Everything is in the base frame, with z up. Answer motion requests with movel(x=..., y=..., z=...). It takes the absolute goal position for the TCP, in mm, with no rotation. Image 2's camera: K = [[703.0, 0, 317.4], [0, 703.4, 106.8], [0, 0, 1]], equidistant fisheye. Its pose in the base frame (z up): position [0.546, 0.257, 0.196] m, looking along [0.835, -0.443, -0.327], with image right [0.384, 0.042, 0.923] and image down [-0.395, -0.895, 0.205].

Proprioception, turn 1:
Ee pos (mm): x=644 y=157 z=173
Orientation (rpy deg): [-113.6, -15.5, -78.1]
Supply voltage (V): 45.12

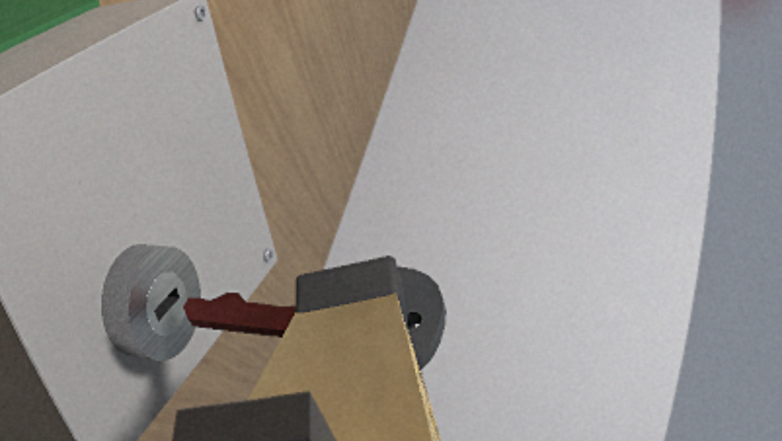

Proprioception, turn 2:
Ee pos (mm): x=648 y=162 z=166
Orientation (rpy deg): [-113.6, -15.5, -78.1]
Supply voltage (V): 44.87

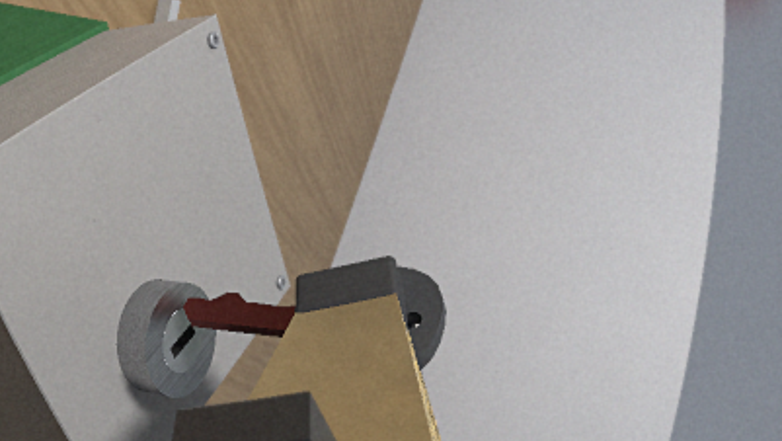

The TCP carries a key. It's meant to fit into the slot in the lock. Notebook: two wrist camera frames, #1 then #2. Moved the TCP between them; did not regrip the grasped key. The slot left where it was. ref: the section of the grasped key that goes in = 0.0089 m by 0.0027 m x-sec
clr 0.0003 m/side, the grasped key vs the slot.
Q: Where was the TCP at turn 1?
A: x=644 y=157 z=173
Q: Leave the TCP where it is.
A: movel(x=648, y=162, z=166)
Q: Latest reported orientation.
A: [-113.6, -15.5, -78.1]
